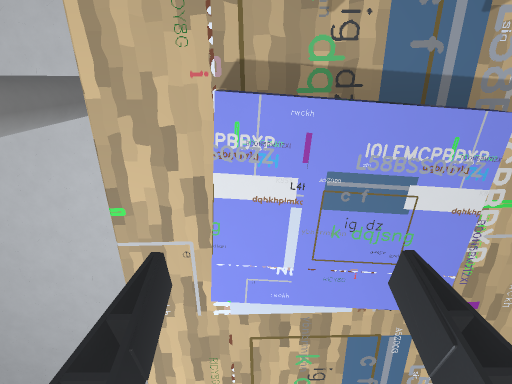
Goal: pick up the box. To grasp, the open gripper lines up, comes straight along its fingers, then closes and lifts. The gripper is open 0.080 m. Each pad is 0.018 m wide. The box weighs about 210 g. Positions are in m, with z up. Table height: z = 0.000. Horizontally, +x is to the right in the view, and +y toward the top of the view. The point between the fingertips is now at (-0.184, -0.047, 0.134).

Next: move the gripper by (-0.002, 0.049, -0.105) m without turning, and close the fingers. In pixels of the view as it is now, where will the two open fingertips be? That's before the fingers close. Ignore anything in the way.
(200, 100) and (328, 100)

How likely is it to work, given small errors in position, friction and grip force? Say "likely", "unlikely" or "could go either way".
unlikely

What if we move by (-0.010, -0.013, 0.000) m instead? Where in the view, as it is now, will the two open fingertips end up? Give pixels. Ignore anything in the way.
(145, 299) and (361, 297)

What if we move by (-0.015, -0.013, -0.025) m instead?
(151, 258) and (330, 257)

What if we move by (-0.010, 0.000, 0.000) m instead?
(139, 269) and (365, 267)

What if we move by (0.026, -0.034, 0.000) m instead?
(242, 341) and (442, 338)
